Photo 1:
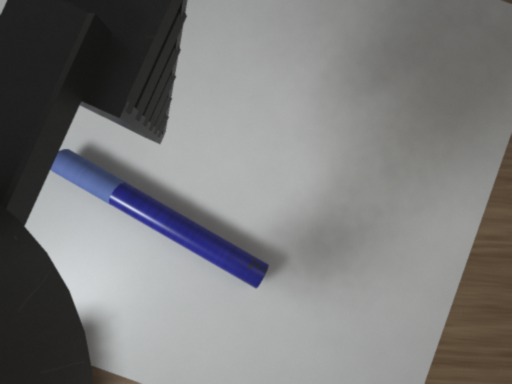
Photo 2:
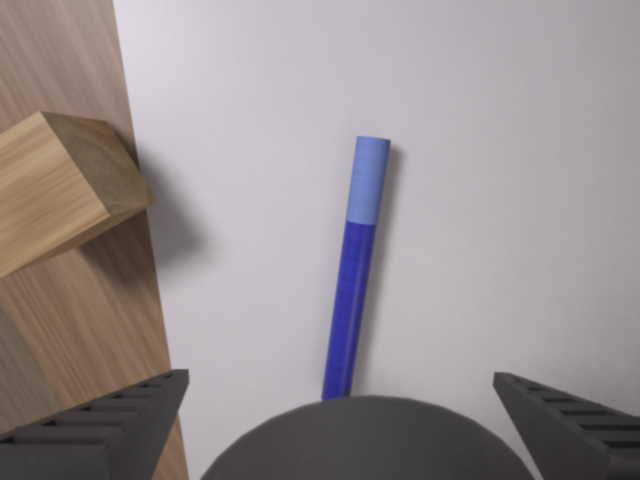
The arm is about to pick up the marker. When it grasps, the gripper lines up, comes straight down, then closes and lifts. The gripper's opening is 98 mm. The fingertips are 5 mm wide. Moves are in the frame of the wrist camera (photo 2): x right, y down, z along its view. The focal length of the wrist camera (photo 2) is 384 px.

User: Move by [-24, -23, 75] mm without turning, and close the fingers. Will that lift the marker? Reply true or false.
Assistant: true
